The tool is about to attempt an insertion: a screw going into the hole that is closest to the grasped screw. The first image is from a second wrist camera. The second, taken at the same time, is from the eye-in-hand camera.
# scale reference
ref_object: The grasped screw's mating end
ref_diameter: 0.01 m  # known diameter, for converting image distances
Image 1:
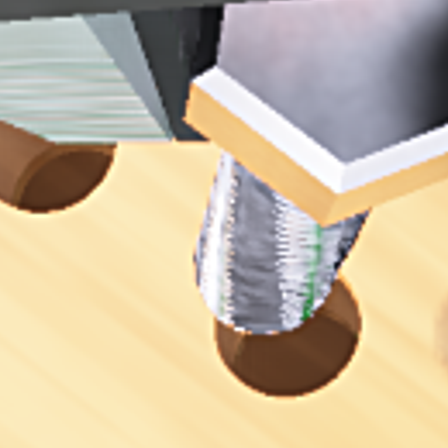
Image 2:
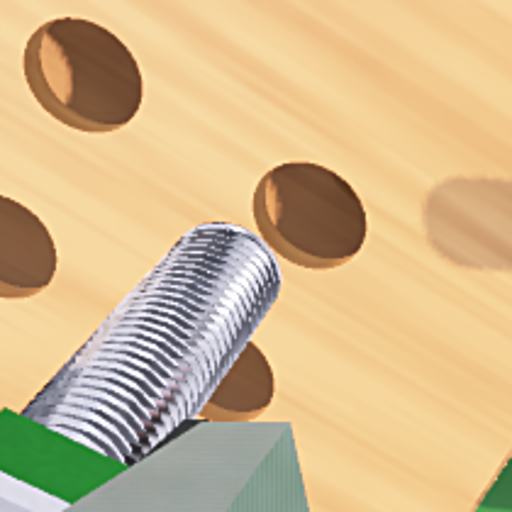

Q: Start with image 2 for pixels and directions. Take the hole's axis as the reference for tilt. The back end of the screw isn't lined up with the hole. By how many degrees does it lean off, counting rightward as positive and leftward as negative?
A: +9°

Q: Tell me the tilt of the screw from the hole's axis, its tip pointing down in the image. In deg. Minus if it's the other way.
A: 0

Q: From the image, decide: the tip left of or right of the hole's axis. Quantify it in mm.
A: Left, 0.8 mm

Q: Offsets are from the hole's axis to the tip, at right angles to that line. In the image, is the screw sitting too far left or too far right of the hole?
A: Left
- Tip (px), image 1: (262, 268)
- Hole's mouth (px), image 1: (287, 323)
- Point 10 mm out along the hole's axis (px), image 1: (279, 296)
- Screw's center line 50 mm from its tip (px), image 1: (342, 66)
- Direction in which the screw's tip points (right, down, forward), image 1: [-0.15, 0.33, 0.93]
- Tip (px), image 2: (228, 270)
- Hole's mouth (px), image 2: (309, 216)
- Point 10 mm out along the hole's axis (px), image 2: (269, 248)
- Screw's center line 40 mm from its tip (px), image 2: (79, 456)
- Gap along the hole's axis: 17.4 mm
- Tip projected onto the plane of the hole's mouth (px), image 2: (301, 212)
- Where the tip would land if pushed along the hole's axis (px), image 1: (277, 318)

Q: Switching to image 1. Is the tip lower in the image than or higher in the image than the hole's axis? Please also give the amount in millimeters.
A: Higher, 0.4 mm
